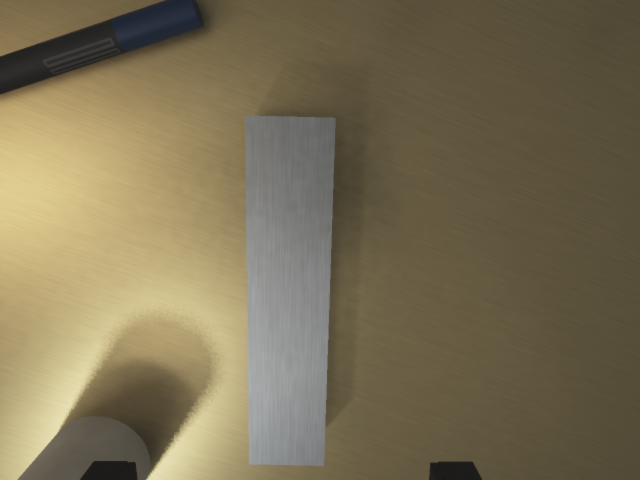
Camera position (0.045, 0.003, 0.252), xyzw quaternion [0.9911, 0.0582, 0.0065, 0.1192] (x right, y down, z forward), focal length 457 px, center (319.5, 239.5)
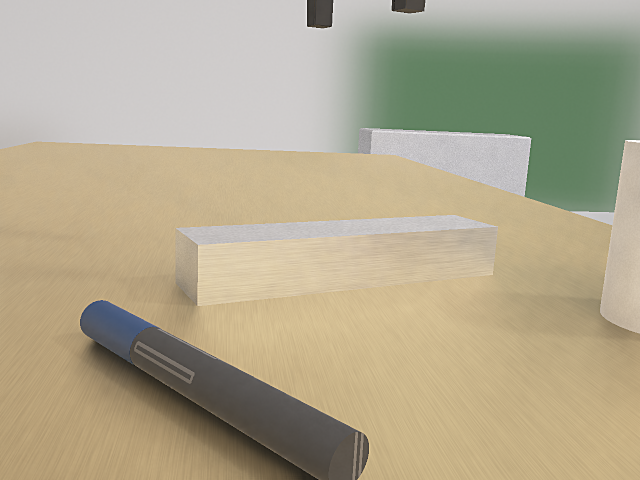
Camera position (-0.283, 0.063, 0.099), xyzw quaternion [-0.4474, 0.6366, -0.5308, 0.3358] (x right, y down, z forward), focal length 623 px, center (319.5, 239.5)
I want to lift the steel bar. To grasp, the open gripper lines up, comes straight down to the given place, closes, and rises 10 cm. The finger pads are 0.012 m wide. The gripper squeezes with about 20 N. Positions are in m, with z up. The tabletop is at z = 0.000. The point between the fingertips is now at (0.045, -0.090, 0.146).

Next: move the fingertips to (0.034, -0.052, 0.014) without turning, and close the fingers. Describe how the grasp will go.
It swings in the fingers, since they grip too far from its center of mass.

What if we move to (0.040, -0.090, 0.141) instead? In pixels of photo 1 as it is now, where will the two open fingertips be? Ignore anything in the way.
(125, 462) and (403, 463)

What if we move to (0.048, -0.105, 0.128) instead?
(166, 476) and (414, 476)
